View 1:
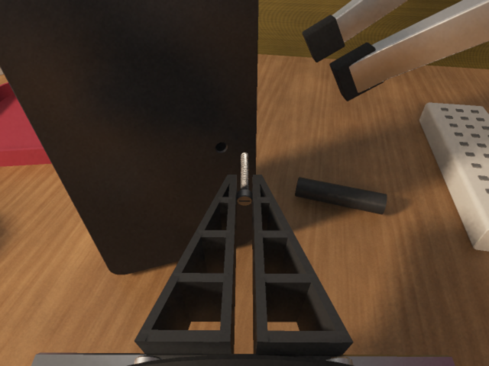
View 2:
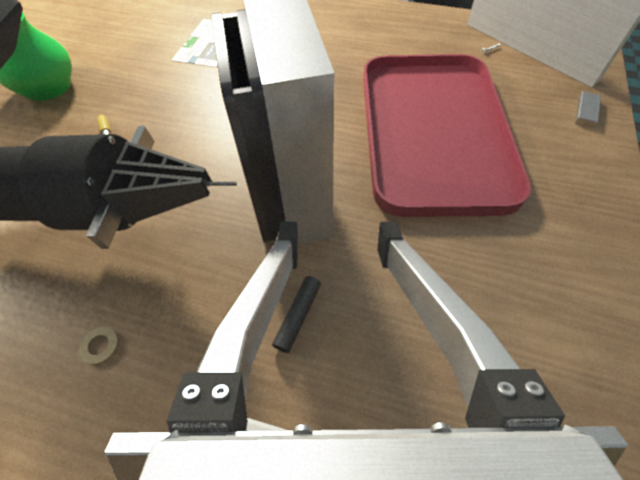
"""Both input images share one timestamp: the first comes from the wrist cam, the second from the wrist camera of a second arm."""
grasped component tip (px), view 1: x=244, y=155
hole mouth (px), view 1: x=221, y=147
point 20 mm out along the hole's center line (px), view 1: x=234, y=178
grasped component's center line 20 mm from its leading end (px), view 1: x=244, y=193
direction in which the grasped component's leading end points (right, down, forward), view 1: [0.00, -0.74, 0.67]
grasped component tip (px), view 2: x=236, y=183
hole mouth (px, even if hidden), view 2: x=245, y=171
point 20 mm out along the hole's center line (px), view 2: x=214, y=177
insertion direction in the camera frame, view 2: [0.98, -0.19, 0.09]
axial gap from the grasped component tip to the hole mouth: 6.9 mm
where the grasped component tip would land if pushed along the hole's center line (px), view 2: x=246, y=181
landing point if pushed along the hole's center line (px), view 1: x=239, y=145

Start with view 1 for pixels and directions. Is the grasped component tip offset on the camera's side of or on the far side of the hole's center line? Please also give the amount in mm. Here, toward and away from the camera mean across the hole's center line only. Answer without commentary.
far side, 3.2 mm

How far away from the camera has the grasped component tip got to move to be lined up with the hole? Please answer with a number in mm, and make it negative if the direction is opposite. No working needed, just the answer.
-3.2

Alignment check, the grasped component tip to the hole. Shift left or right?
left

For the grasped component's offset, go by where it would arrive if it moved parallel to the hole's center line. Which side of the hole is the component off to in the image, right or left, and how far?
Right, 7.3 mm
